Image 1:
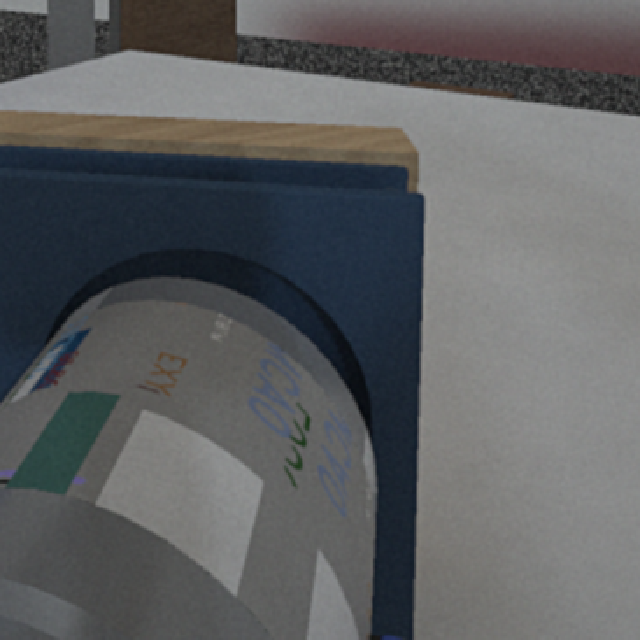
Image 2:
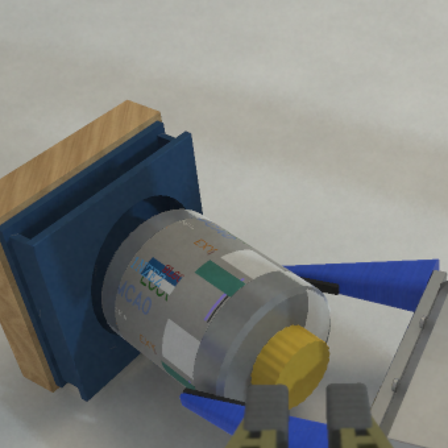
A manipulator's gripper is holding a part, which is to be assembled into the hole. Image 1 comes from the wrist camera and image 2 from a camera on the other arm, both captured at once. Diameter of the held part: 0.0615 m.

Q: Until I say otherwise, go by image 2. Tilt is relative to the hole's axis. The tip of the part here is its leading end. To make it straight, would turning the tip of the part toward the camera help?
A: Yes
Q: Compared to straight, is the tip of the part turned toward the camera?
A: No
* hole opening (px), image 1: (198, 409)
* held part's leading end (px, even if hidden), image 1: (196, 437)
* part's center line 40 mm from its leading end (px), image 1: (126, 621)
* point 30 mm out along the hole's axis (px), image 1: (188, 529)
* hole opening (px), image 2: (146, 267)
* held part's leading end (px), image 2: (160, 274)
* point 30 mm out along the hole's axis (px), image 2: (201, 293)
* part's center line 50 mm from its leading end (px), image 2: (241, 332)
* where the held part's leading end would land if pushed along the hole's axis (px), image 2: (146, 268)
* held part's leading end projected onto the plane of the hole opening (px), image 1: (198, 411)
